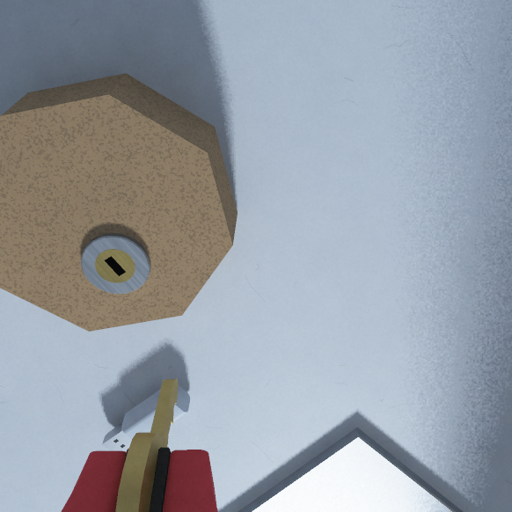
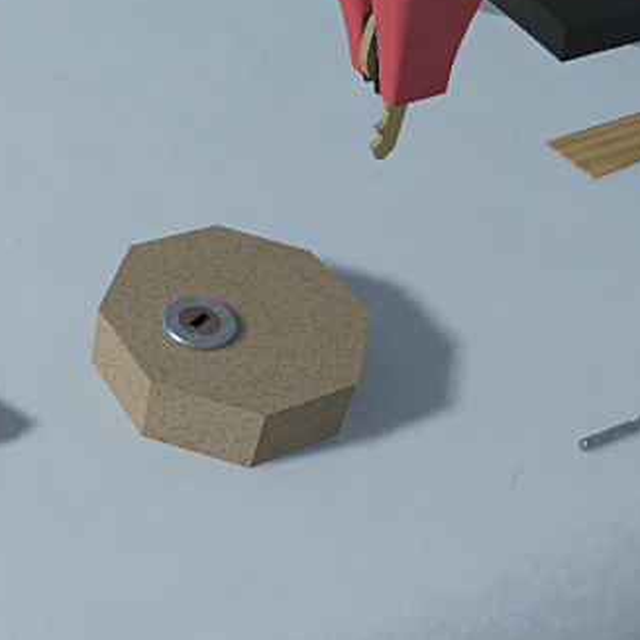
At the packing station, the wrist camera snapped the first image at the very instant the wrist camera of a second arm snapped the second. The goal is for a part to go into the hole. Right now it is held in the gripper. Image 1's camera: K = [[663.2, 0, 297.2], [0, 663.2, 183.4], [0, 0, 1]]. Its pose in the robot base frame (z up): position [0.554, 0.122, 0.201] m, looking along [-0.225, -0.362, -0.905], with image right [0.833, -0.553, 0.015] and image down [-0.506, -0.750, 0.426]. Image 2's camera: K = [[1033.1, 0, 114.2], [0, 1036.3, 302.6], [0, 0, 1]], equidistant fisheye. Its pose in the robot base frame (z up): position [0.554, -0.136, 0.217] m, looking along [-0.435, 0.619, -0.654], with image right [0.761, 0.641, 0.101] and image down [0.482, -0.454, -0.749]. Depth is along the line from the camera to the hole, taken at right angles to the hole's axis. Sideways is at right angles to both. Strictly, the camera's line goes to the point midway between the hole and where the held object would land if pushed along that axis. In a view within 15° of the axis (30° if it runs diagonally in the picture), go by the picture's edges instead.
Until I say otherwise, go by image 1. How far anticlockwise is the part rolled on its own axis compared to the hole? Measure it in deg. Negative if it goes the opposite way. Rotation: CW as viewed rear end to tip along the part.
-33
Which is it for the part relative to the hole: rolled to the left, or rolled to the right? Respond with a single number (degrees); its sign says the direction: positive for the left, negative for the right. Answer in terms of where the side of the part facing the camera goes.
-33
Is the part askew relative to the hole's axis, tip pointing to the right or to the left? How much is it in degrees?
0 degrees
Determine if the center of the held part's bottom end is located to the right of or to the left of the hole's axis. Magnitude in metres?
right, 0.0218 m
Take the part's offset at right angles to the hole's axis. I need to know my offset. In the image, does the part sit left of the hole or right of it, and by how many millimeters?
Right of it, 21.8 mm
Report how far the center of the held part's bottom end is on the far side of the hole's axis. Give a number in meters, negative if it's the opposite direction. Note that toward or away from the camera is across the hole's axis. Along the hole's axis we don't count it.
-0.0300
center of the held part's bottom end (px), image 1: (172, 382)
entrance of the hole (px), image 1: (115, 266)
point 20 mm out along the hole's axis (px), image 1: (98, 304)
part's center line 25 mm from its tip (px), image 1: (148, 489)
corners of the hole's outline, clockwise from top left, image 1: (104, 260), (111, 255), (126, 271), (118, 276)
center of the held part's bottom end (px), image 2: (377, 156)
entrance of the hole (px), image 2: (199, 320)
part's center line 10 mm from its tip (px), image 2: (388, 119)
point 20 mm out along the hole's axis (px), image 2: (211, 266)
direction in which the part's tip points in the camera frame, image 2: [-0.11, 0.75, 0.66]
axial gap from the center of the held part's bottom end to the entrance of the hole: 0.0751 m
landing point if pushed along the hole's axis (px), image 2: (306, 387)
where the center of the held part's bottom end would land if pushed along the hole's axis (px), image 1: (211, 208)
